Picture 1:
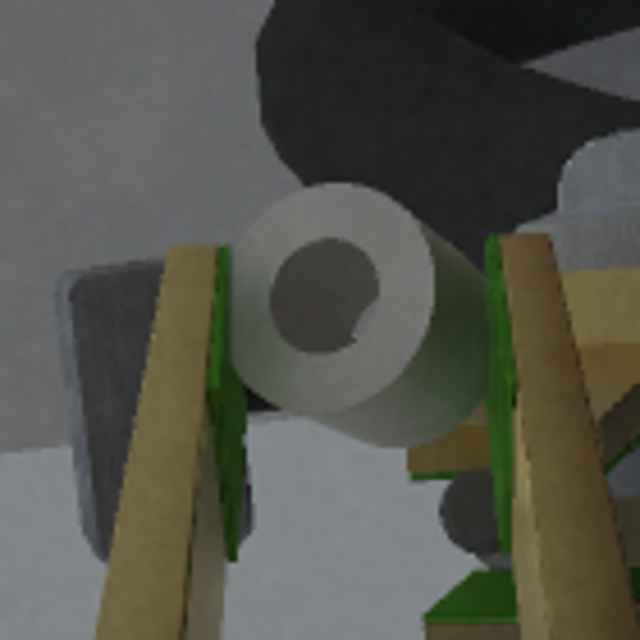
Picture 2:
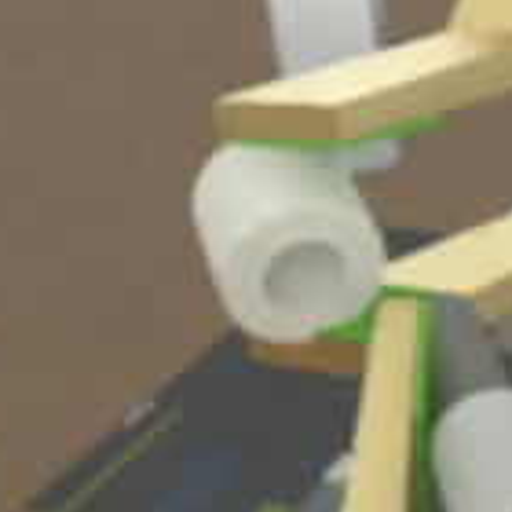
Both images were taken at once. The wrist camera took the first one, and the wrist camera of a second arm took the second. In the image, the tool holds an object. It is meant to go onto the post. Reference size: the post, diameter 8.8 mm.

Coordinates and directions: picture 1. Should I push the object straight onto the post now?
Not yet. Tilt the object's tail end 11 degrees right and 7 degrees down in the image, pivoting on its leading end. Shift the object 7.4 mm right and 17.1 mm down in the image. Then push it straight on.
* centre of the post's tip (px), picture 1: (479, 511)
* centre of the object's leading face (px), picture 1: (401, 342)
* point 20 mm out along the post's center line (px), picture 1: (450, 509)
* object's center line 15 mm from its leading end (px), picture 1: (343, 307)
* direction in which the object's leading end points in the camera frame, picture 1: [0.41, 0.30, 0.86]
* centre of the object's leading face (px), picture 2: (305, 276)
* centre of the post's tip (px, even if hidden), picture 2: (442, 315)
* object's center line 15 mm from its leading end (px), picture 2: (278, 214)
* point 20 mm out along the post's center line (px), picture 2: (417, 252)
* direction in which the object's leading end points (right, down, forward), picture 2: [0.34, 0.56, -0.75]
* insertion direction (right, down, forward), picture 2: [0.20, 0.42, -0.89]
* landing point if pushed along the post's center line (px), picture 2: (307, 286)
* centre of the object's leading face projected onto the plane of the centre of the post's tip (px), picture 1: (406, 345)
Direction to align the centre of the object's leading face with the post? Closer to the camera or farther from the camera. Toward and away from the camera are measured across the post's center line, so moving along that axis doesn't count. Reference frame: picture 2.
farther
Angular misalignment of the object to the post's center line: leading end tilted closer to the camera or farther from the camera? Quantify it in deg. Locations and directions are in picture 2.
farther, 13 degrees
